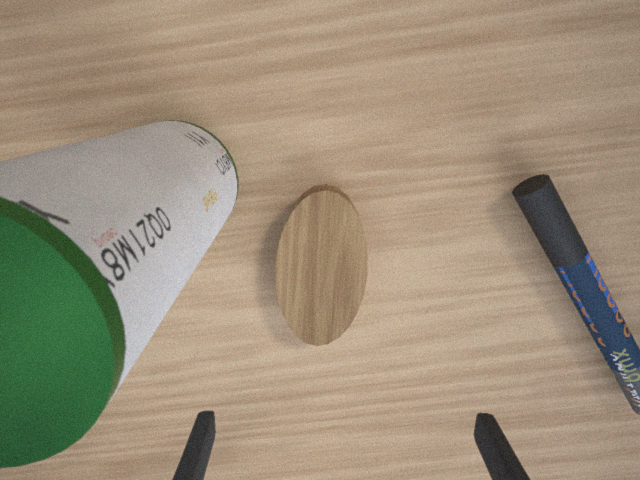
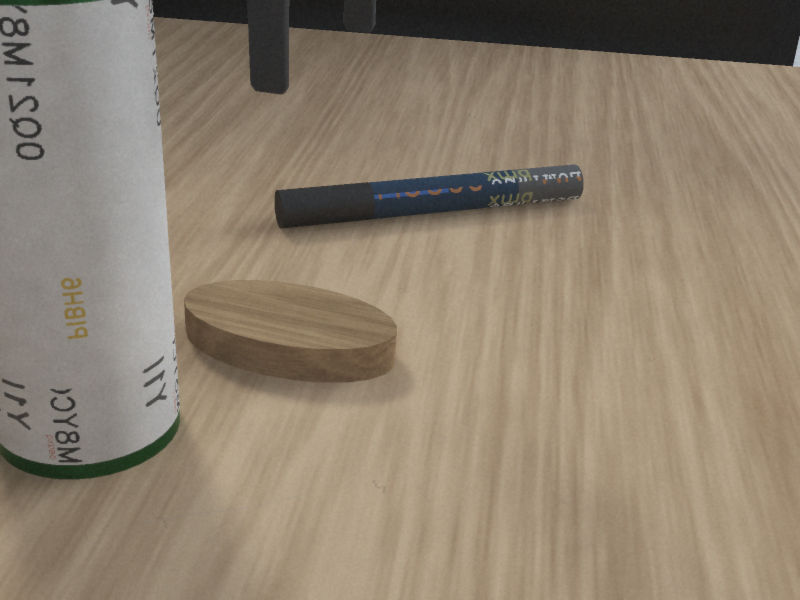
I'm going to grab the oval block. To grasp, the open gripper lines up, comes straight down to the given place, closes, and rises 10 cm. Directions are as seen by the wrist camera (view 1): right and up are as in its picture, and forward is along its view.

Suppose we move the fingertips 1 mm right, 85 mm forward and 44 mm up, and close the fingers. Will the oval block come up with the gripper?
Yes.

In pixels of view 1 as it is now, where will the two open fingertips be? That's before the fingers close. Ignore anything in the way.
[260, 253] and [415, 255]

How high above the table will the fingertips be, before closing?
4 mm
